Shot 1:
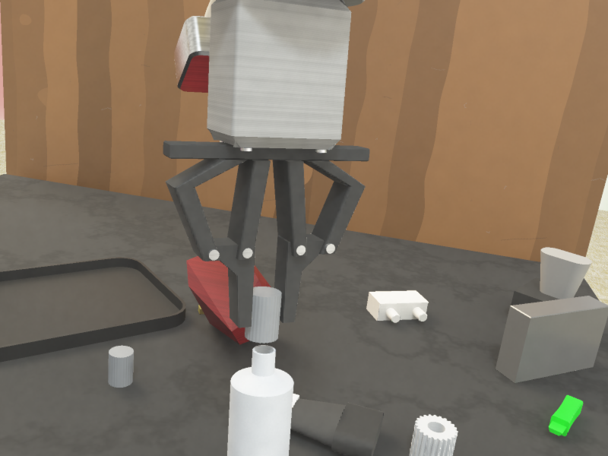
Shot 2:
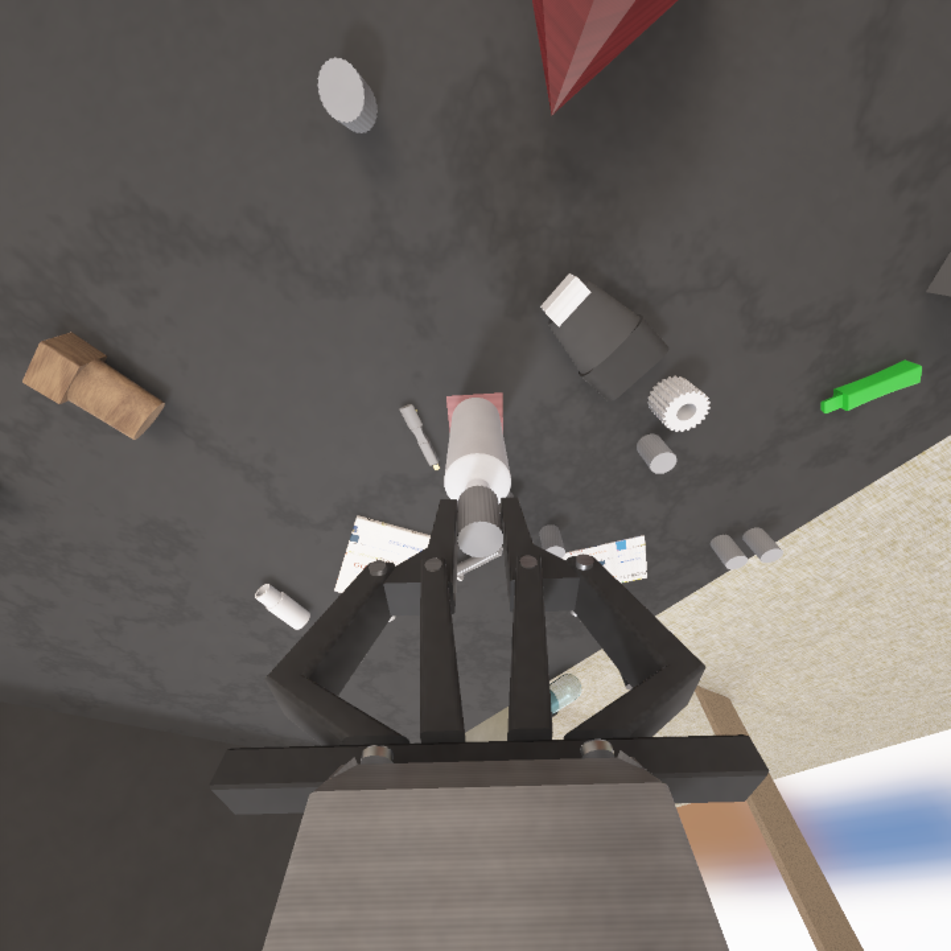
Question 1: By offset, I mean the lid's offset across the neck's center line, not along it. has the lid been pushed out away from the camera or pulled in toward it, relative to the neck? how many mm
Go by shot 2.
pulled in toward the camera, 4 mm
